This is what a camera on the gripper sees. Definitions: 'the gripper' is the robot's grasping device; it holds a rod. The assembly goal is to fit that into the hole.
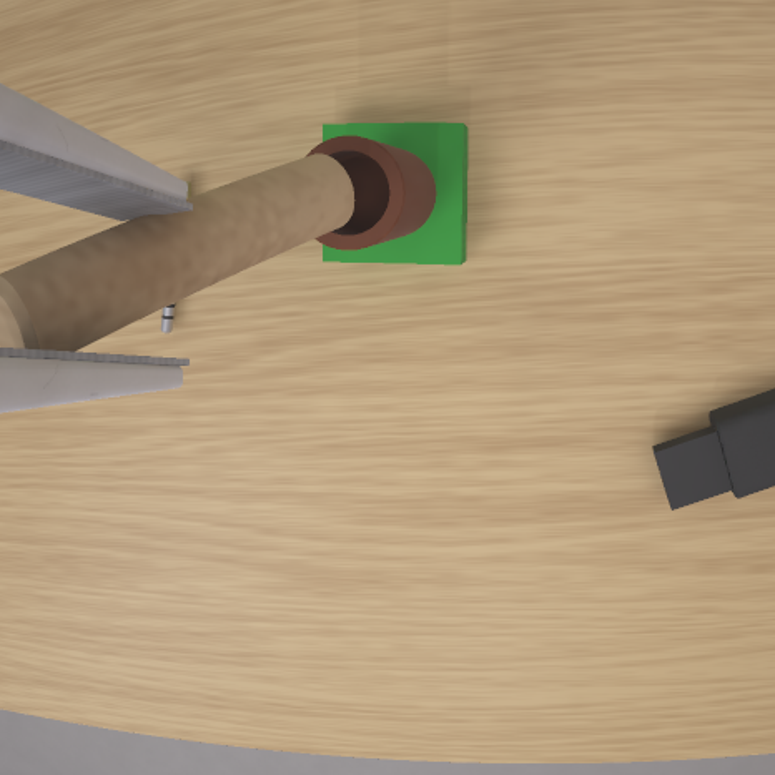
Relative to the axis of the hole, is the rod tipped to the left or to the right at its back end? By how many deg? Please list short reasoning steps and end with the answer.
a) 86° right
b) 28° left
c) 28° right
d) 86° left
Leading end at [330, 189]
50 mm back along its center line: [99, 285]
If it were straight, that would be at [223, 189]
The difference has a component of 154.2 px to the left
At about 6.55 px/mm, that's 154.2 / 6.55 = 23.5 mm
Its back end leans asin(23.5 / 50) = 28° that way, so its leading end points to the right
Answer: b
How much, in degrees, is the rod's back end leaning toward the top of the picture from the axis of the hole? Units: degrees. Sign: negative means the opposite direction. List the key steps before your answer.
Leading end at [330, 189]
50 mm back along its center line: [99, 285]
If it were straight, that would be at [223, 189]
The difference has a component of 94.5 px toward the bottom of the picture
At about 7.45 px/mm, that's 94.5 / 7.45 = 12.7 mm
Its back end leans asin(12.7 / 50) = 15° that way, so its leading end points toward the top of the picture
Answer: -15
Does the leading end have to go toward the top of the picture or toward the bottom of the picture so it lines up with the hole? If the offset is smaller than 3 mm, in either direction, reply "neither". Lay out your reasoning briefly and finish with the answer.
Leading end at [330, 189], hole at [347, 192]
Gap along the axis ≈ 7.3 mm
Pushed straight in, it lands at [340, 189]
Its miss has a component of 3.4 px toward the top of the picture
Scale that way ≈ 5.16 px/mm
Offset = 3.4 / 5.16 = 0.7 mm
Answer: neither
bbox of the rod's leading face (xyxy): [308, 159, 353, 218]
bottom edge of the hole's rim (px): [347, 235]
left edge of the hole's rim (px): [306, 193]
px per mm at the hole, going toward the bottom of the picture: 5.2
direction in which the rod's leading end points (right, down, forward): [0.62, -0.44, 0.65]
